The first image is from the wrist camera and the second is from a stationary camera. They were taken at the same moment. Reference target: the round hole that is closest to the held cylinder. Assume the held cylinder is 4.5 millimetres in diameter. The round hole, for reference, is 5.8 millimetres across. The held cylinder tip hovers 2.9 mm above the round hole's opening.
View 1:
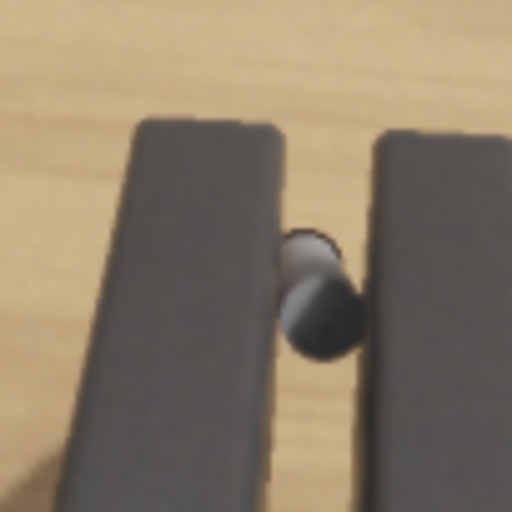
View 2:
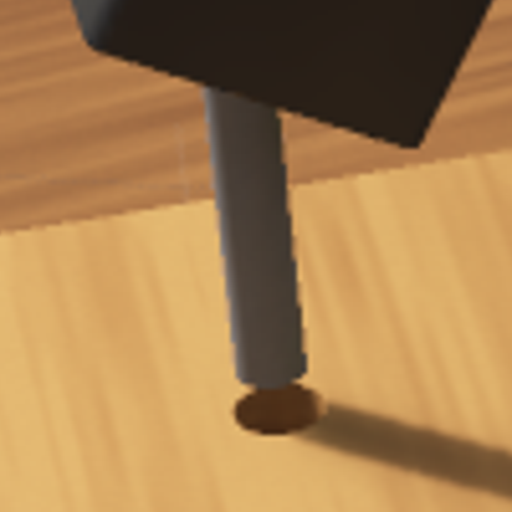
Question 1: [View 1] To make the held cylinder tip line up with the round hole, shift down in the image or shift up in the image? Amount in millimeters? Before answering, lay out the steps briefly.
Leading end at (305, 268), round hole at (303, 268)
Gap along the axis ≈ 2.9 mm
Pushed straight in, it lands at (305, 265)
Its miss has a component of 3.1 px up in the image
Scale that way ≈ 14.13 px/mm
Offset = 3.1 / 14.13 = 0.2 mm
So: Down, 0.2 mm
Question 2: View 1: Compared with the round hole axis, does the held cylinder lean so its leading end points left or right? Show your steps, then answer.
Leading end at (305, 268)
30 mm back along its center line: (320, 308)
If it were straight, that would be at (298, 305)
The difference has a component of 21.6 px right
At about 18.4 px/mm, that's 21.6 / 18.4 = 1.2 mm
Its rear end leans asin(1.2 / 30) = 2° that way, so its leading end points left
So: Left
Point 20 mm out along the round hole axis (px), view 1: (299, 290)
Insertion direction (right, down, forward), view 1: [-0.06, -0.01, 1.00]
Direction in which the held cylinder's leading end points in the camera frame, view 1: [-0.10, -0.01, 1.00]
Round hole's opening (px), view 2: (279, 409)
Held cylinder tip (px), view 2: (271, 370)
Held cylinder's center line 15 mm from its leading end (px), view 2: (247, 159)
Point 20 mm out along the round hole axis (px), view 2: (249, 134)
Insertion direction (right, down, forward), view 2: [0.07, 0.85, 0.52]
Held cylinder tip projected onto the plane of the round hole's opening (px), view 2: (275, 409)
